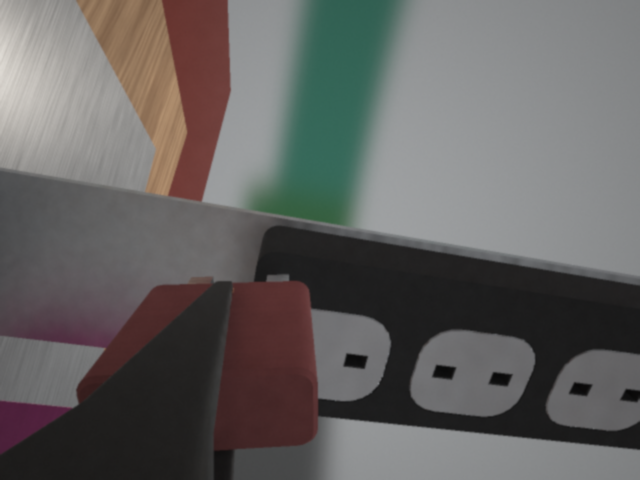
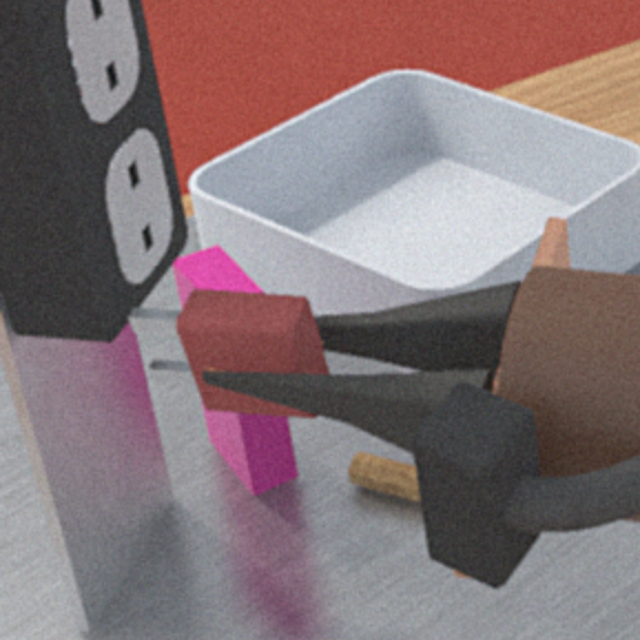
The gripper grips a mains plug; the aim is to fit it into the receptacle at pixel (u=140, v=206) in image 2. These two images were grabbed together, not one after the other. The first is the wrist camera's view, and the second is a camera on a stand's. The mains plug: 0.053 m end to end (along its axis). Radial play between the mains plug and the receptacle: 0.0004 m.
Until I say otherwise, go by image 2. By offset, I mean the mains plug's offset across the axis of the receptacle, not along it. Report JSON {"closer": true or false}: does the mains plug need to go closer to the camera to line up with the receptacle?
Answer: {"closer": false}

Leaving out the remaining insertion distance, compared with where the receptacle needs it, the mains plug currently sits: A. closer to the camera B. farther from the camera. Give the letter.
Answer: A

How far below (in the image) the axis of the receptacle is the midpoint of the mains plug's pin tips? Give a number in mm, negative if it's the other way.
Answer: 41

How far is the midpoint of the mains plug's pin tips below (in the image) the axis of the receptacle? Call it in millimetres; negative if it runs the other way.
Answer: 41

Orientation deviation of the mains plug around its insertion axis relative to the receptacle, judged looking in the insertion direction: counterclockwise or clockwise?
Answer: counterclockwise

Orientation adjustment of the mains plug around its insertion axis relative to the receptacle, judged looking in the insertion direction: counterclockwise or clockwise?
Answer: clockwise

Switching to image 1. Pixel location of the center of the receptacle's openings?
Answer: (324, 357)

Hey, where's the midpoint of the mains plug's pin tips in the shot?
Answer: (241, 281)

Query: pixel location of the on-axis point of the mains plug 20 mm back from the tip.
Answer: (231, 315)

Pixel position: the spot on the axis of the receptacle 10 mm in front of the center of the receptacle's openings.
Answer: (327, 376)

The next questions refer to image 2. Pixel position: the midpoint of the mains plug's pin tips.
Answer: (142, 345)

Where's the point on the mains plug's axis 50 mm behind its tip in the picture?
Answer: (303, 357)

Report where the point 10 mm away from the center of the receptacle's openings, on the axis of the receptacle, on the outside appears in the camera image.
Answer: (172, 208)

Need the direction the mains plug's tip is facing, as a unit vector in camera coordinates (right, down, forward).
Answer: [-0.99, -0.06, 0.14]

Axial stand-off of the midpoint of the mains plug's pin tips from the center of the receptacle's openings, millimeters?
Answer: 7 mm

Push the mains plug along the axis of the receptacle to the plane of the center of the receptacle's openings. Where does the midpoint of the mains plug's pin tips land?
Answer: (121, 344)

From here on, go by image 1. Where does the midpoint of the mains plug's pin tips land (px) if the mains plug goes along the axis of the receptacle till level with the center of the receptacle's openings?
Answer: (243, 272)

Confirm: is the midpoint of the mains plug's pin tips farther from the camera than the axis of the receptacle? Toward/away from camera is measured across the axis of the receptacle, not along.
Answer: no
